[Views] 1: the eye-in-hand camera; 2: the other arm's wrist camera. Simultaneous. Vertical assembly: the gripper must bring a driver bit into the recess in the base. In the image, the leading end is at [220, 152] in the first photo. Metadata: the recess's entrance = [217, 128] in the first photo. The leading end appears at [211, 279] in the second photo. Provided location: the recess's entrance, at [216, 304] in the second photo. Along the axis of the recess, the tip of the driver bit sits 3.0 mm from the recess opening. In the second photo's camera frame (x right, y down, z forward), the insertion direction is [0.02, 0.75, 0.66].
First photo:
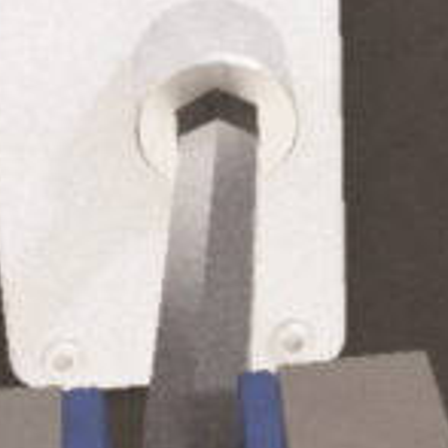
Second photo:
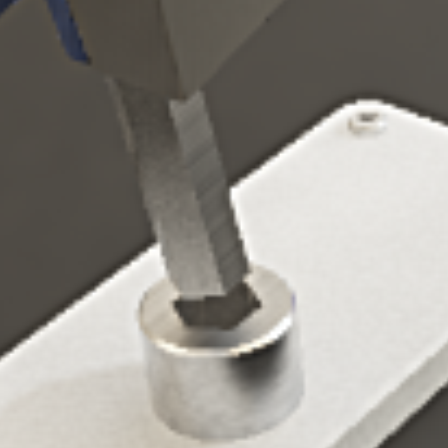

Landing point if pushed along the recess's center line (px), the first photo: [218, 131]

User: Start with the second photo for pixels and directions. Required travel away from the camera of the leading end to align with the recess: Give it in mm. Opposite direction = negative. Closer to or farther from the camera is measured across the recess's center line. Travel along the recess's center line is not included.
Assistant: 0.3
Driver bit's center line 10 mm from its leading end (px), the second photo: [183, 186]

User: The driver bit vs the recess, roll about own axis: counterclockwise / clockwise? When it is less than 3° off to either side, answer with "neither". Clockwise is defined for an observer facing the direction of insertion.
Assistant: neither

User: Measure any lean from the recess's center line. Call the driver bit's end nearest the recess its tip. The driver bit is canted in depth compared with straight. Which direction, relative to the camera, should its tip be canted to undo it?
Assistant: Away from the camera

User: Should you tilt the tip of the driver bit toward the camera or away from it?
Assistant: away
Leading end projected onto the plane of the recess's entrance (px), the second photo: [214, 306]
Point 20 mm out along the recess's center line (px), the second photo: [192, 115]
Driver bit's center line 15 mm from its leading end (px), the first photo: [209, 281]

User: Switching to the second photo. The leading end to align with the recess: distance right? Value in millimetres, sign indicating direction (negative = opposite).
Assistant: 0.2
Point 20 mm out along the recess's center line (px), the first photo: [236, 286]

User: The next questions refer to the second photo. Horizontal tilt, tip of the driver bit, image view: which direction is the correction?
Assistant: Left

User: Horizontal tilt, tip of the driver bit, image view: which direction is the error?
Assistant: Right
